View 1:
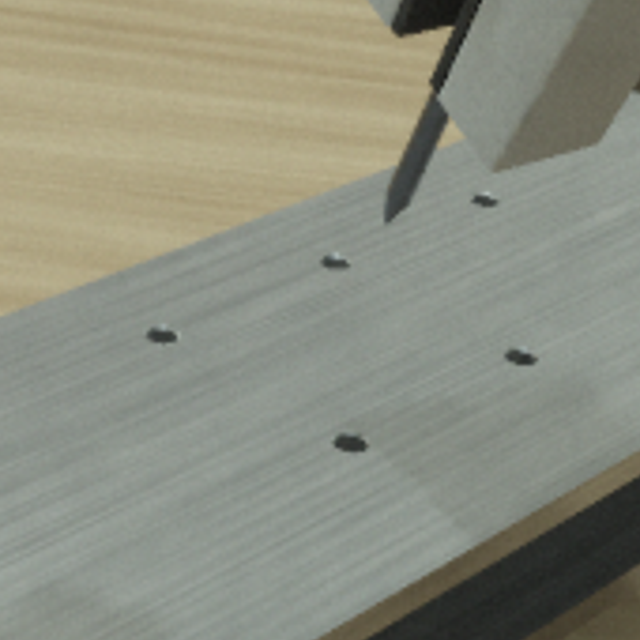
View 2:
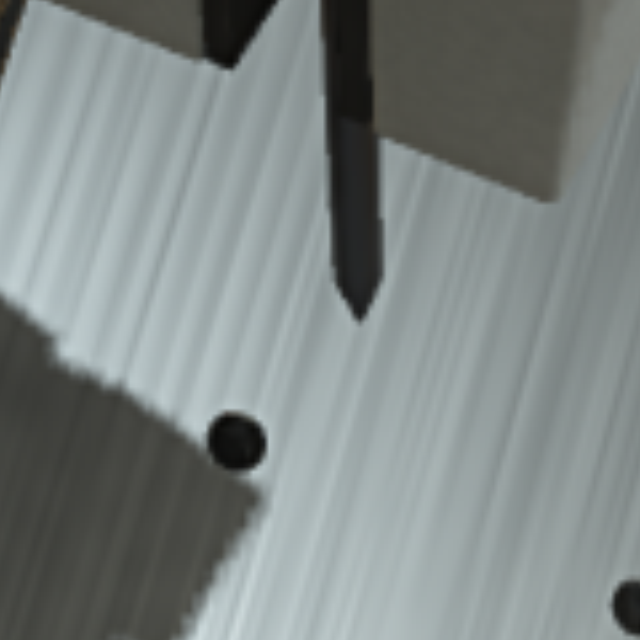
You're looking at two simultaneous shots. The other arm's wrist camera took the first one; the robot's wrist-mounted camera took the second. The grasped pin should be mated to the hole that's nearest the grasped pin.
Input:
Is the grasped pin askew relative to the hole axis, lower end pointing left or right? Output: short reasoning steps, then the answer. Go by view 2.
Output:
Lower end at (359, 320)
10 mm back along its center line: (355, 207)
If it were straight, that would be at (421, 256)
The difference has a component of 60.6 px left
At about 17.95 px/mm, that's 60.6 / 17.95 = 3.4 mm
Its tail end leans asin(3.4 / 10) = 20° that way, so its lower end points right
=> Right
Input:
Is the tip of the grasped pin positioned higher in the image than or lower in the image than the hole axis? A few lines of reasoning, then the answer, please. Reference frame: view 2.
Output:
Lower end at (359, 320), hole at (236, 441)
Gap along the axis ≈ 26.0 mm
Pushed straight in, it lands at (226, 458)
Its miss has a component of 18.2 px down in the image
Scale that way ≈ 15.07 px/mm
Offset = 18.2 / 15.07 = 1.2 mm
=> Lower
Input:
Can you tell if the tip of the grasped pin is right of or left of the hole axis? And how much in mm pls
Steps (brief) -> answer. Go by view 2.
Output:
Lower end at (359, 320), hole at (236, 441)
Gap along the axis ≈ 26.0 mm
Pushed straight in, it lands at (226, 458)
Its miss has a component of 10.4 px left
Scale that way ≈ 15.06 px/mm
Offset = 10.4 / 15.06 = 0.7 mm
=> Left, 0.7 mm
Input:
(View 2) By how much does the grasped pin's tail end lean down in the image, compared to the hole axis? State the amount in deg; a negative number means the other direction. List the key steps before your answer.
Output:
Lower end at (359, 320)
10 mm back along its center line: (355, 207)
If it were straight, that would be at (421, 256)
The difference has a component of 45.6 px up in the image
At about 18.09 px/mm, that's 45.6 / 18.09 = 2.5 mm
Its tail end leans asin(2.5 / 10) = 14° that way, so its lower end points down in the image
=> -14
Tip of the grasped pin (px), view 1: (386, 222)
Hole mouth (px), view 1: (350, 442)
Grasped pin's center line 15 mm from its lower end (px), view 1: (430, 126)
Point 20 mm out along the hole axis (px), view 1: (369, 277)
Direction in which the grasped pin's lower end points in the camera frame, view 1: [-0.27, 0.64, 0.72]
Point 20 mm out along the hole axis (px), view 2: (336, 337)
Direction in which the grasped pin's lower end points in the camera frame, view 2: [-0.02, 0.36, 0.93]
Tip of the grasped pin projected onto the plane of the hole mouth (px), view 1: (361, 439)
